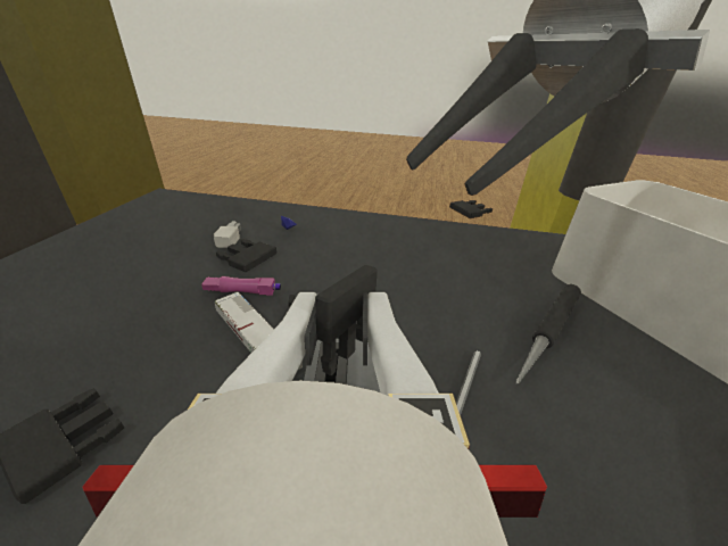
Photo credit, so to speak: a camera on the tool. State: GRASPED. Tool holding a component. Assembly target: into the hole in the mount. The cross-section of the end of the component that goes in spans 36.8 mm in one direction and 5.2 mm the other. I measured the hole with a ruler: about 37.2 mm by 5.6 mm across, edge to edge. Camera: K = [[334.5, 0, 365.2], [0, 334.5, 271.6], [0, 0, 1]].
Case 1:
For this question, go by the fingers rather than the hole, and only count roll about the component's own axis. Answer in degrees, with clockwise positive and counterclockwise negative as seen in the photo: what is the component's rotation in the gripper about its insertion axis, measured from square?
+30°
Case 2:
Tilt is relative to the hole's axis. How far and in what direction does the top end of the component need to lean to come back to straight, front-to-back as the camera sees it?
9° toward the camera
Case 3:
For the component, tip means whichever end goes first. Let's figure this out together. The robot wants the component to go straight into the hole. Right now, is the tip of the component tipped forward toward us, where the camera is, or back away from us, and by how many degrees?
Forward toward us, 9 degrees.
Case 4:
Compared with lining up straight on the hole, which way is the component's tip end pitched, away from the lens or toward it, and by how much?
Toward the lens, 9°
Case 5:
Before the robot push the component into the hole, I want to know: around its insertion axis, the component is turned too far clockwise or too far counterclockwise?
Too far clockwise
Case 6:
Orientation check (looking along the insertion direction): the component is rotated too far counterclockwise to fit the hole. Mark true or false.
False
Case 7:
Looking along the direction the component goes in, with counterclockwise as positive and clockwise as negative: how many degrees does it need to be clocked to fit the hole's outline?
30°
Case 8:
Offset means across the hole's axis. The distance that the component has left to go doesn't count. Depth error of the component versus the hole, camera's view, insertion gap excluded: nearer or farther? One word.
farther
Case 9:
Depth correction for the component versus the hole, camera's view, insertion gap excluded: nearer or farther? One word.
nearer
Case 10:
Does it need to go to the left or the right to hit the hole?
left
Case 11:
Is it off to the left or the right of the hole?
right
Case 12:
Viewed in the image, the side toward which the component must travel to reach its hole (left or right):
Left
